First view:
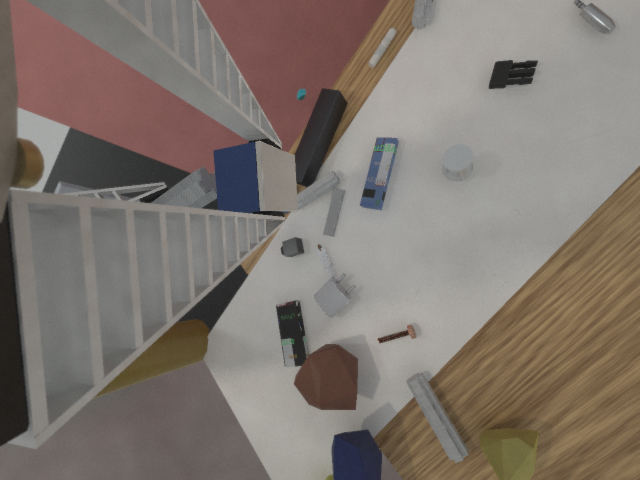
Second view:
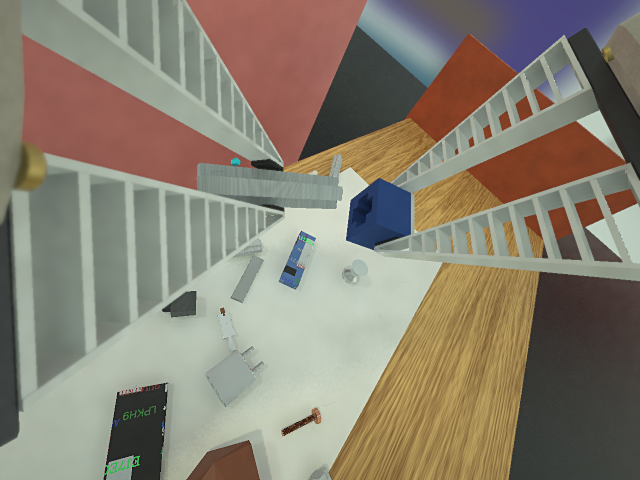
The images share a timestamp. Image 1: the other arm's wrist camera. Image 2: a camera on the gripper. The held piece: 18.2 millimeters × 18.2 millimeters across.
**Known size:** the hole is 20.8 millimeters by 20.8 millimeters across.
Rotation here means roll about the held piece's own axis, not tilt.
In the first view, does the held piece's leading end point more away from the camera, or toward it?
Toward
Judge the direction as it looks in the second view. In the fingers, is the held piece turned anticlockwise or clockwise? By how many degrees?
Clockwise, 11 deg
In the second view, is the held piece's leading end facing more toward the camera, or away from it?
Away
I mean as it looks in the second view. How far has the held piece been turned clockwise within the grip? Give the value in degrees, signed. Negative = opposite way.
11
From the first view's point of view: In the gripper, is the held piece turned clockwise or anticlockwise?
Anticlockwise
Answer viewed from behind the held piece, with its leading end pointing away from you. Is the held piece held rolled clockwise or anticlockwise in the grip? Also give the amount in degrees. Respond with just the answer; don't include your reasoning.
Clockwise, 11 deg
